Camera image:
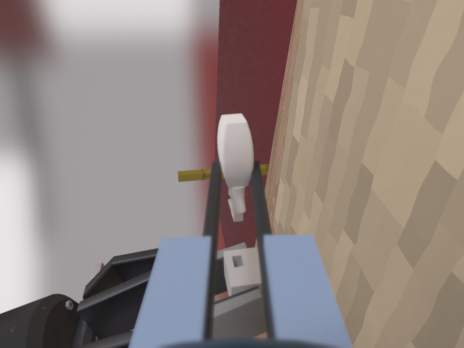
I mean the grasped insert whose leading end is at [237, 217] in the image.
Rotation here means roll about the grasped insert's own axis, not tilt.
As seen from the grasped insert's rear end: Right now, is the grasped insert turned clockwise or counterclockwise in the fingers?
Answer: counterclockwise
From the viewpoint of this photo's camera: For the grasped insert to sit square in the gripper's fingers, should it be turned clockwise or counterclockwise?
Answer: clockwise
